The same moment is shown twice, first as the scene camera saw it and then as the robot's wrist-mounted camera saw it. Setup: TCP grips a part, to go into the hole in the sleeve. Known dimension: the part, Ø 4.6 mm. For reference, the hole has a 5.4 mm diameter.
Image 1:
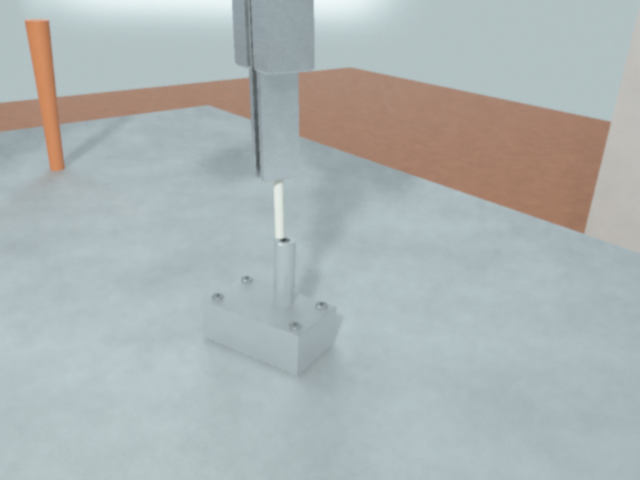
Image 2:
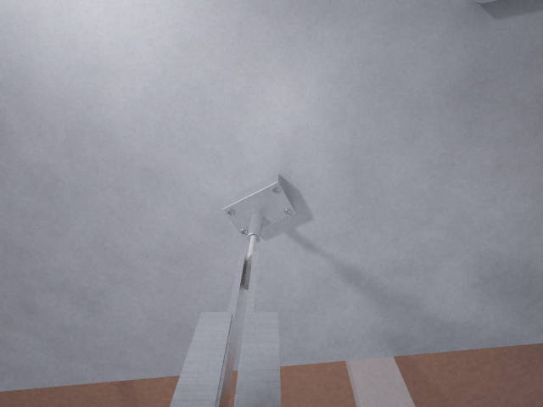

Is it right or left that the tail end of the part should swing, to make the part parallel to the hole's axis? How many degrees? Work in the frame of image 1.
right, 2 deg

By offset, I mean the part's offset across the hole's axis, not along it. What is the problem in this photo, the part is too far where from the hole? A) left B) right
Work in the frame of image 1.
A

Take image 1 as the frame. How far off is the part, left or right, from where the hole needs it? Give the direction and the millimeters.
2.5 mm left

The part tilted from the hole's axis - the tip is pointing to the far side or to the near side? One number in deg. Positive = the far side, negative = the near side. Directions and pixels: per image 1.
-1
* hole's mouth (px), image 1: [284, 240]
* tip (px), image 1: [279, 236]
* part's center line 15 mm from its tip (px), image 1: [279, 207]
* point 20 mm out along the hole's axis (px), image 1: [285, 201]
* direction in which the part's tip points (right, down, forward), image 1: [0.00, 0.91, 0.41]
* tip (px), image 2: [253, 237]
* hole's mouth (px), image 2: [253, 238]
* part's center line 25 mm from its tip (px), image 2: [251, 257]
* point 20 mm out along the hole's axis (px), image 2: [250, 254]
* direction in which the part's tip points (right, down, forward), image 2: [0.00, -0.40, 0.92]
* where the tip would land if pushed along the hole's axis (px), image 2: [253, 236]
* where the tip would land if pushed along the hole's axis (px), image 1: [279, 240]
